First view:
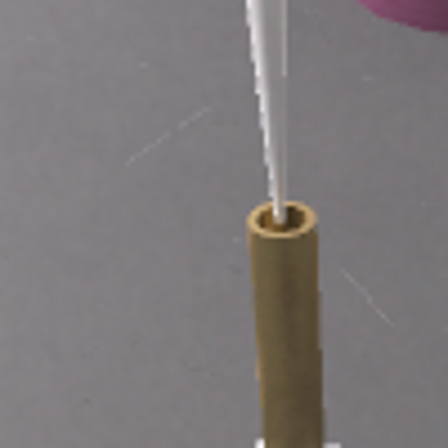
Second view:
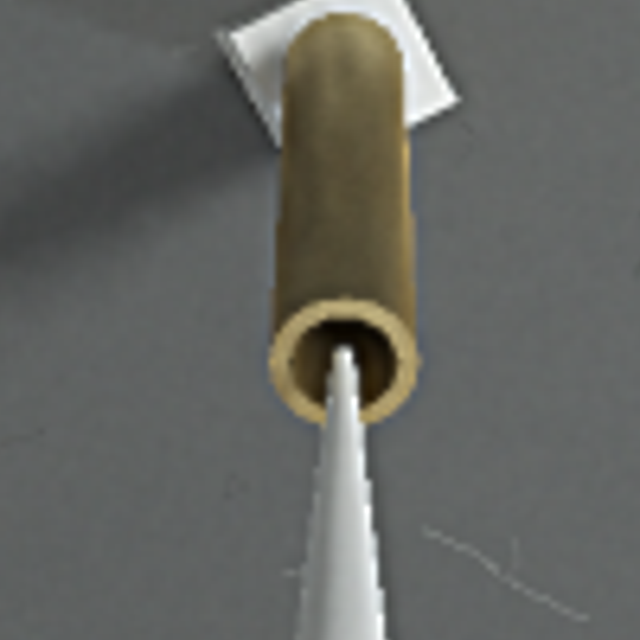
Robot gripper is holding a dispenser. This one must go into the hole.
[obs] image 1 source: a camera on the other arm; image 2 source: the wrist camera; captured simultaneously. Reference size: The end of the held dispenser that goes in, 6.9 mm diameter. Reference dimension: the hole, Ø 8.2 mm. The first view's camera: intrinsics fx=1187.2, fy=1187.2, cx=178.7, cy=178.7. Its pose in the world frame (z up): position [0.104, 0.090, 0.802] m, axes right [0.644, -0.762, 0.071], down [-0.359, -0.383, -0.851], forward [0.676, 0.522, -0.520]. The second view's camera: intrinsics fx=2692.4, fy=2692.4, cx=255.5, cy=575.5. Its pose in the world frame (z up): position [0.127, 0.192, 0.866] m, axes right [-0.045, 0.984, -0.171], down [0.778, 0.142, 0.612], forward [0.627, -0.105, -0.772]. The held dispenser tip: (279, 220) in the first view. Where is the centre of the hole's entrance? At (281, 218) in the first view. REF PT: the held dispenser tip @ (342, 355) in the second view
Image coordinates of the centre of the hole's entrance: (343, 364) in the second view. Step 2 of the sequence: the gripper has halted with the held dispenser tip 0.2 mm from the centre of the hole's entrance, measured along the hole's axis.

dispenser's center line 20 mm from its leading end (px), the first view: (273, 109)
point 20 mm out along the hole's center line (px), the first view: (275, 107)
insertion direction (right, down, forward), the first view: [0.09, 0.86, 0.50]
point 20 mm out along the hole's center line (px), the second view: (343, 507)
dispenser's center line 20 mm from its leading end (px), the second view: (341, 497)
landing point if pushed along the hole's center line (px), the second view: (342, 354)
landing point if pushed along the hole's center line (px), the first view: (279, 221)
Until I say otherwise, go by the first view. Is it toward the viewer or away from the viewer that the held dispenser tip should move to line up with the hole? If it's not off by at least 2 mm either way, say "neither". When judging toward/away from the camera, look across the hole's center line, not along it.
neither
